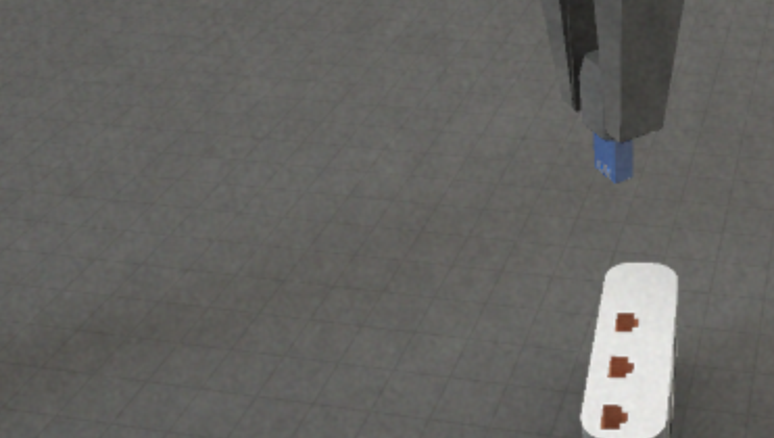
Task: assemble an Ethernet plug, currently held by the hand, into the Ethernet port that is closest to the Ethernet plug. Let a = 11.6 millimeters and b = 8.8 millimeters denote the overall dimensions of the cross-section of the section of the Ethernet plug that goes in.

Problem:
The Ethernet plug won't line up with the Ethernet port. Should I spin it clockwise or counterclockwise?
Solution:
Spin it 38.3° clockwise.
